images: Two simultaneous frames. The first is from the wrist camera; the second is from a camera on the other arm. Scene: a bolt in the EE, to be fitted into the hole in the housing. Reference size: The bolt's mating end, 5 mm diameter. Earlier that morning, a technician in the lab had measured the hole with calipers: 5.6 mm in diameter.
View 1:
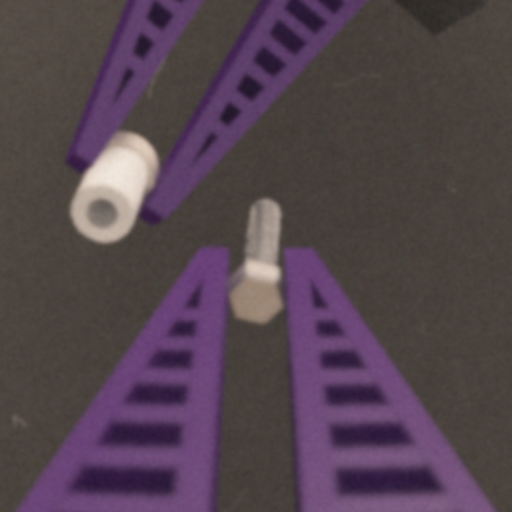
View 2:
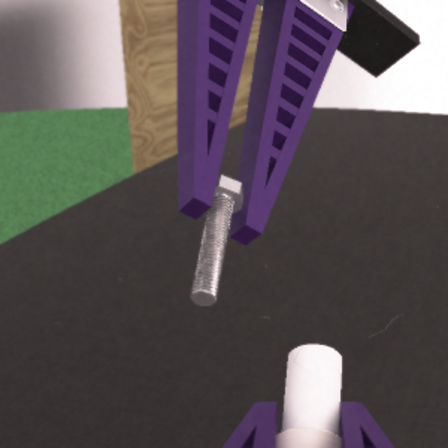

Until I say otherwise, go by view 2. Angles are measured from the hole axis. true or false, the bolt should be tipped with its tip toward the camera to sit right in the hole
false
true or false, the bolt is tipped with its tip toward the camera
true
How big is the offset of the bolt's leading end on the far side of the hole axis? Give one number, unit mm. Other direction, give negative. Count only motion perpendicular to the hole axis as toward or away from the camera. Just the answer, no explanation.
-16.1
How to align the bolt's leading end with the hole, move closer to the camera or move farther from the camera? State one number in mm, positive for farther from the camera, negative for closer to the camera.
16.1
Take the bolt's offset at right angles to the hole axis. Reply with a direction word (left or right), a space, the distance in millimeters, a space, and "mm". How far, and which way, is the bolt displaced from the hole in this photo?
left 22.8 mm
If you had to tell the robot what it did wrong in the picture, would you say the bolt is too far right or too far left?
I'd say it's too far left.
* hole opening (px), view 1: [102, 213]
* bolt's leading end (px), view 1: [265, 212]
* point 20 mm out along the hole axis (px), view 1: [79, 264]
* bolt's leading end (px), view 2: [203, 298]
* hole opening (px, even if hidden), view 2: [315, 357]
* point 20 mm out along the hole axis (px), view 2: [320, 277]
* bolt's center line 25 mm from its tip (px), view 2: [221, 203]
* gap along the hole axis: 0.3 mm
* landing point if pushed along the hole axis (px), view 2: [202, 300]
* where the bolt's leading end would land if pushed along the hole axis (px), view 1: [265, 211]
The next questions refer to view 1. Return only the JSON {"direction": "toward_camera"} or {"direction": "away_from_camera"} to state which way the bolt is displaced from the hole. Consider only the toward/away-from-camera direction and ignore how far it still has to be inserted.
{"direction": "toward_camera"}
